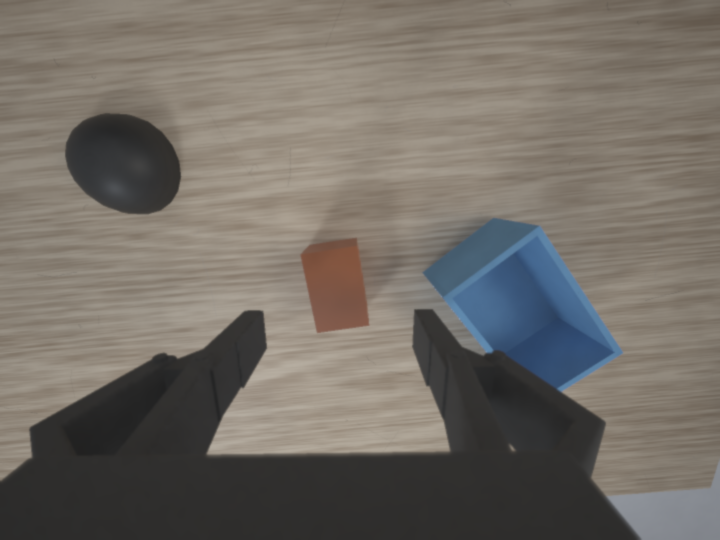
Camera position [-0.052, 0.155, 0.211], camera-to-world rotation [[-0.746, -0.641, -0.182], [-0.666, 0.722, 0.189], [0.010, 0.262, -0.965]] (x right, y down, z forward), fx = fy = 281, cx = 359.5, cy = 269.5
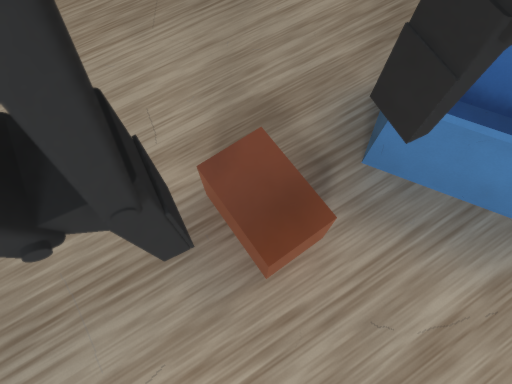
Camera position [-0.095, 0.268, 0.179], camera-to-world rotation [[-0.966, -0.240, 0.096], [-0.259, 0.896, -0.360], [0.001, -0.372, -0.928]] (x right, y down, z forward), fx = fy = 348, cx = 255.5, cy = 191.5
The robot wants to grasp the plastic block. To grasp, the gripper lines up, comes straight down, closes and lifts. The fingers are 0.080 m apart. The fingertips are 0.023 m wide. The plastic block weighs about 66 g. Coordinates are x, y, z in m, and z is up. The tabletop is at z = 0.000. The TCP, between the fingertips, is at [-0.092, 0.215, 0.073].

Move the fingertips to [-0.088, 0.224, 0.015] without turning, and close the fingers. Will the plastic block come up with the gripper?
Yes
